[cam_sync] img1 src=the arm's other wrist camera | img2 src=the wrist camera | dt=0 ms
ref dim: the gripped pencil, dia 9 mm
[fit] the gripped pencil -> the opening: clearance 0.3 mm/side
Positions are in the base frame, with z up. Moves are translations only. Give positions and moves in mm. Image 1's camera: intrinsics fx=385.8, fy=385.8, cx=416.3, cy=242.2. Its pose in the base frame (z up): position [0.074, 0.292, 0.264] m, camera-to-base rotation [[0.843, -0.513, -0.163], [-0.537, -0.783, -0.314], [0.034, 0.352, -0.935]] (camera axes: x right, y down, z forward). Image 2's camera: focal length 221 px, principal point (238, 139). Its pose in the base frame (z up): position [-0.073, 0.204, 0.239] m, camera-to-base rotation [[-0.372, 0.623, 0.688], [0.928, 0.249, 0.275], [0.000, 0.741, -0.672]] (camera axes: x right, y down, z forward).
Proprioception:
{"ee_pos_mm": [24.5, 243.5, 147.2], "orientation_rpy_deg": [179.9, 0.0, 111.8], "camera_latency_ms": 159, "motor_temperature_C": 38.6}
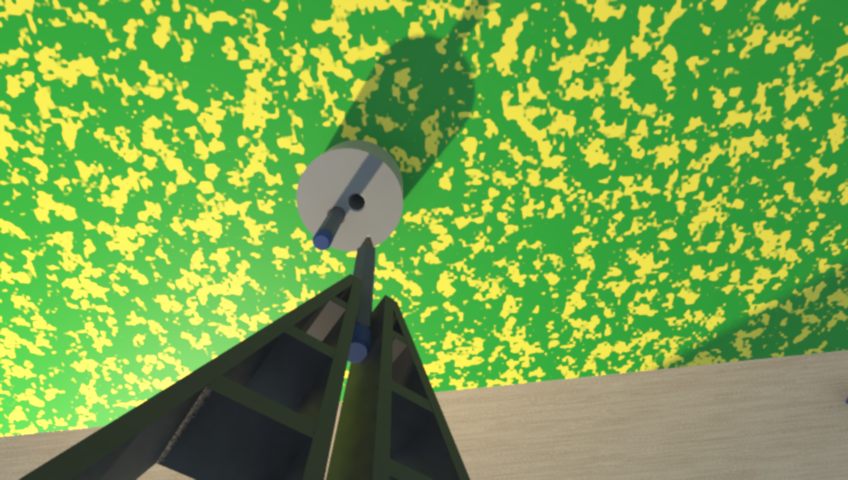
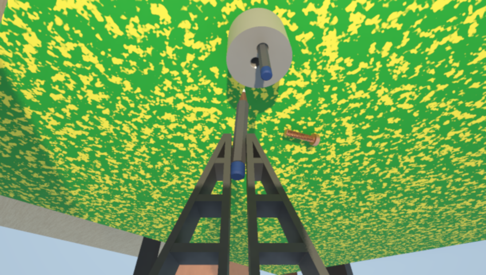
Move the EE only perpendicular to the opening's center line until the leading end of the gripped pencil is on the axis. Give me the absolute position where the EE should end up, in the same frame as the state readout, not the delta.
[19.0, 253.9, 147.2]
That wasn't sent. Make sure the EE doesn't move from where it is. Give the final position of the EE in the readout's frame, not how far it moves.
[24.5, 243.5, 147.2]
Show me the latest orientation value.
[179.9, 0.0, 111.8]
